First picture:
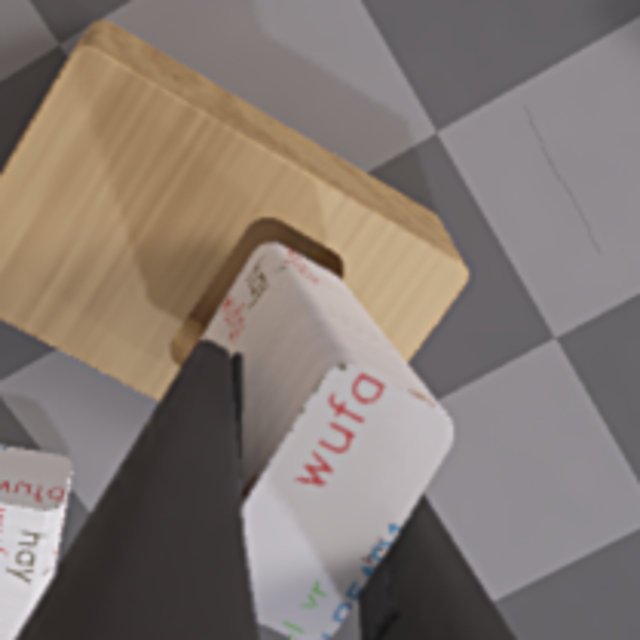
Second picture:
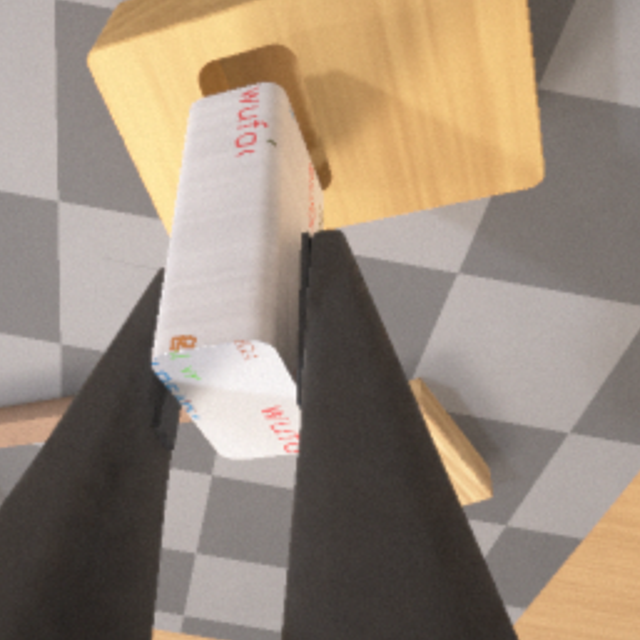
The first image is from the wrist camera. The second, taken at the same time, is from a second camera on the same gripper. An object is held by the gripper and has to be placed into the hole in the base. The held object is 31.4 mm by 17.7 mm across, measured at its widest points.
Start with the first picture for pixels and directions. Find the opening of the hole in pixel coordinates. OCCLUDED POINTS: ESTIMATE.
(256,310)

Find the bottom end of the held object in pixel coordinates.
(260,341)

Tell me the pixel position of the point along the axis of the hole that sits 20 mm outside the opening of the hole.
(260,370)

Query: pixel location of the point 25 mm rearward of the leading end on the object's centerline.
(286,404)

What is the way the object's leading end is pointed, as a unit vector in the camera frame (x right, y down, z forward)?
[-0.14, -0.13, 0.98]

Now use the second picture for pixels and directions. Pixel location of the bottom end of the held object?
(260,157)

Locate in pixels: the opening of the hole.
(267,131)

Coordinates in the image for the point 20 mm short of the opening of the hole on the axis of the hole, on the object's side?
(258,188)

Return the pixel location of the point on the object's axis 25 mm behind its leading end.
(253,260)

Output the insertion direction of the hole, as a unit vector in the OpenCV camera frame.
[0.10, -0.67, 0.74]

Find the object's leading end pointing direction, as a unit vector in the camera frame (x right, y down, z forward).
[0.05, -0.79, 0.61]

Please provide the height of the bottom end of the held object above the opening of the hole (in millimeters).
10

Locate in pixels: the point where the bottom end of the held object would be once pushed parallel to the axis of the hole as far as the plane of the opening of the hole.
(264,130)

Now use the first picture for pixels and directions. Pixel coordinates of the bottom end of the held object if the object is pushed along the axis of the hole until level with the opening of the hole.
(258,313)

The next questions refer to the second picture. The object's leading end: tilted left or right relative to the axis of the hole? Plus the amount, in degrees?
4° left

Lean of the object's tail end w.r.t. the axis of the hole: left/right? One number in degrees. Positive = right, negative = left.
4

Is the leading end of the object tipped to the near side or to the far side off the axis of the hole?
Near side

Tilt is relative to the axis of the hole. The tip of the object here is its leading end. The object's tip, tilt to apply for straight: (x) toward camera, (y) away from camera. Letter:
y

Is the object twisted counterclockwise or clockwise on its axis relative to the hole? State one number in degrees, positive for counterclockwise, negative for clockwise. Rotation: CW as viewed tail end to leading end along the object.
0

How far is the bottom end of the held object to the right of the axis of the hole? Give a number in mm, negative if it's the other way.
-1
